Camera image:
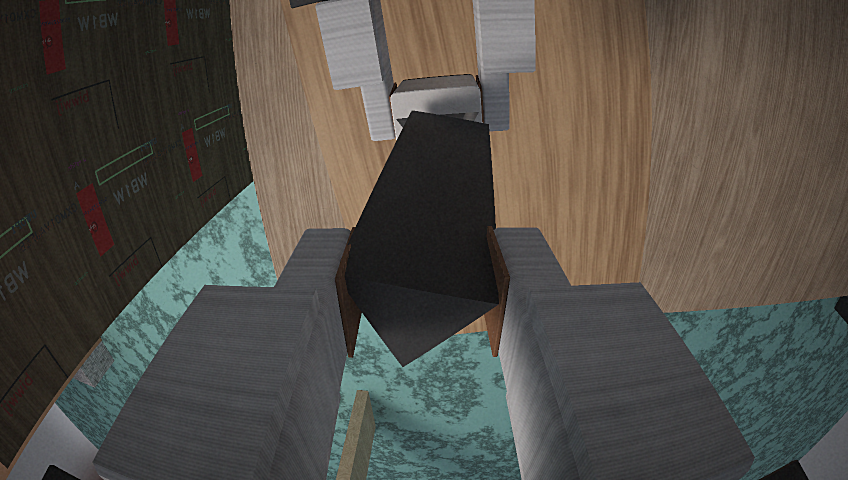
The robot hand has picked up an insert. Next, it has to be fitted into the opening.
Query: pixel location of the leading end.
(446, 137)
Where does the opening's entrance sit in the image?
(439, 137)
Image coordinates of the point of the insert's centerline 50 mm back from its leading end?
(435, 193)
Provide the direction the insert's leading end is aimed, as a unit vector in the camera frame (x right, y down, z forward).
[0.12, -0.61, 0.79]
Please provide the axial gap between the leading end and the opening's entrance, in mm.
4 mm
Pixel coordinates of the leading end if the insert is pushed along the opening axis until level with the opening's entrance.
(446, 134)
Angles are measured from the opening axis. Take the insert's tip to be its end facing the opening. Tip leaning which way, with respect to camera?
Toward the camera.
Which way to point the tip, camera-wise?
Away from the camera.
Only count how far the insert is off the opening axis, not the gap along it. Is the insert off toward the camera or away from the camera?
toward the camera
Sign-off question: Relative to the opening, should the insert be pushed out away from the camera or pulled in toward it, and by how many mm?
Out away from the camera, 2 mm
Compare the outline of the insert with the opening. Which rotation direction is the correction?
Counterclockwise
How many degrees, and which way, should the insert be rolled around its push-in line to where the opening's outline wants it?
14° counterclockwise.
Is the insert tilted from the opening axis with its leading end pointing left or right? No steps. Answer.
Right
